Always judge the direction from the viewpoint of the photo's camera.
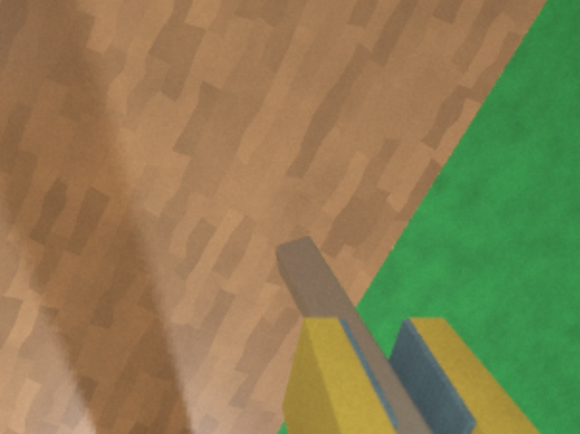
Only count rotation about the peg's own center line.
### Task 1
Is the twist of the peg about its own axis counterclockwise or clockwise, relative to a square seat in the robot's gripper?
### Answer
counterclockwise
